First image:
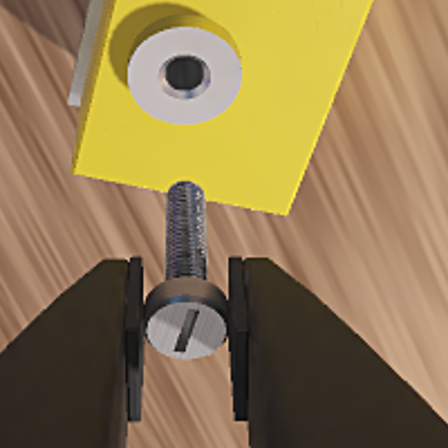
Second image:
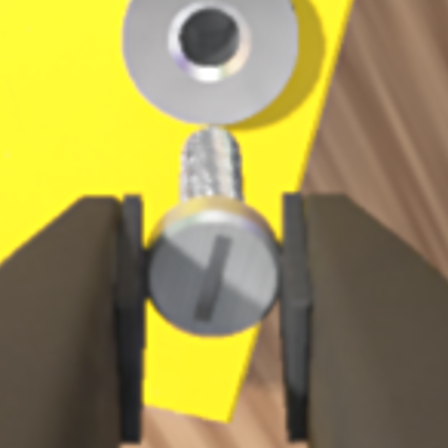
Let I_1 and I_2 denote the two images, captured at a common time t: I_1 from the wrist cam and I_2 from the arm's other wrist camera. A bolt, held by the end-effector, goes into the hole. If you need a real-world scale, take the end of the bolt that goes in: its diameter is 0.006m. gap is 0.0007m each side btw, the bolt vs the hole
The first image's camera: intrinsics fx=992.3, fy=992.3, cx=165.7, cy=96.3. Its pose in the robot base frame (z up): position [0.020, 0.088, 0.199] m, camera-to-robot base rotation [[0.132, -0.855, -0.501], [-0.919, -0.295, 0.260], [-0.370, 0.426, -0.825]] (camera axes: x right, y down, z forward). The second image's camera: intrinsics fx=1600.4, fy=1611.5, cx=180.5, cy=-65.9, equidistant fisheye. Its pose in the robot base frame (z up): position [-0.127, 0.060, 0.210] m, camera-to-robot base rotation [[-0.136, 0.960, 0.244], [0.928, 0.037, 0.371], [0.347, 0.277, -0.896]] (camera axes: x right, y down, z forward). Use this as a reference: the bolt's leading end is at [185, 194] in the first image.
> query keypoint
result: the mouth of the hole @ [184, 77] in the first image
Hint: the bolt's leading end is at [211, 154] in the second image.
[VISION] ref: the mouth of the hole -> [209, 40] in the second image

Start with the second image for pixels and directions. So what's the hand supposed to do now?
Shift the bolt 0.001 m toward the viewer. Then push it straight in.
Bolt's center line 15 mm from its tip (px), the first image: [185, 259]
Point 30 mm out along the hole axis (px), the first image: [185, 175]
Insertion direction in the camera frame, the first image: [0.01, -0.54, 0.84]
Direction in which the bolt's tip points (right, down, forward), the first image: [0.01, -0.53, 0.85]
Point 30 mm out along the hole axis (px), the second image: [210, 120]
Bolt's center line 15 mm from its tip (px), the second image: [212, 213]
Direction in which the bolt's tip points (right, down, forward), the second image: [0.01, -0.22, 0.98]
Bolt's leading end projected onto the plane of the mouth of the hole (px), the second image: [210, 51]
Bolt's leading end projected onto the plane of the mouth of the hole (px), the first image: [184, 71]
